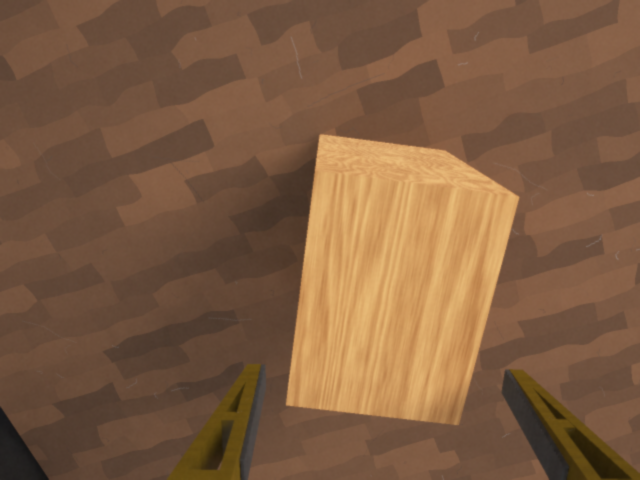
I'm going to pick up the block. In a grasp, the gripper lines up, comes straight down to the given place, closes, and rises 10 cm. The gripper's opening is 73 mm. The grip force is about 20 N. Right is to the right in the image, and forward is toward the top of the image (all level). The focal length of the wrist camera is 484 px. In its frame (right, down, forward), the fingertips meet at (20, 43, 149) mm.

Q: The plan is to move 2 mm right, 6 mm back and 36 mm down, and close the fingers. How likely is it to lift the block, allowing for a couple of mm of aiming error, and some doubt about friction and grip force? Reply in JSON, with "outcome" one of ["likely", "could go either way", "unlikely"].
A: {"outcome": "likely"}

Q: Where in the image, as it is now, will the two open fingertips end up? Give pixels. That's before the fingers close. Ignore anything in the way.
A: (281, 333) and (472, 337)

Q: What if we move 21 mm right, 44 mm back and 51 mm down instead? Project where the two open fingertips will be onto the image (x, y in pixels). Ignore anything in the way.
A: (330, 393) and (497, 397)

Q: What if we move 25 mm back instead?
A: (268, 440) and (493, 445)

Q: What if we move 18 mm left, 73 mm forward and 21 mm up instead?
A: (159, 146) and (490, 152)

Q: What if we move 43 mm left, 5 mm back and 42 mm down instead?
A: (171, 323) and (356, 327)

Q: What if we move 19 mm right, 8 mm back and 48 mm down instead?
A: (326, 324) and (506, 328)

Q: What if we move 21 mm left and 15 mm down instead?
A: (210, 349) and (425, 353)
